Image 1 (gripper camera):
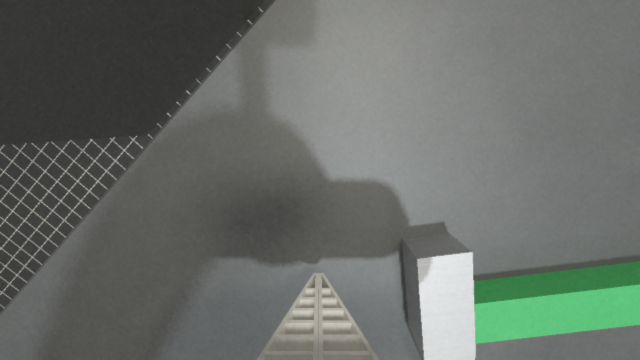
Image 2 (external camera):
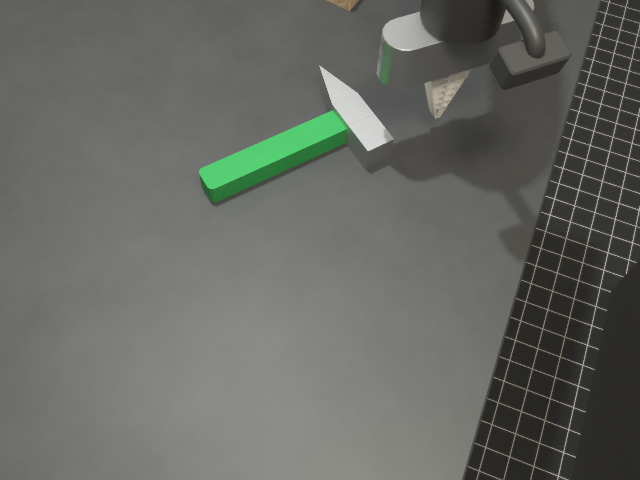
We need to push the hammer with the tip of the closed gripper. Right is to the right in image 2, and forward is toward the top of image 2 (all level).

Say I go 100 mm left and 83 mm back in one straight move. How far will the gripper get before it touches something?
About 52 mm
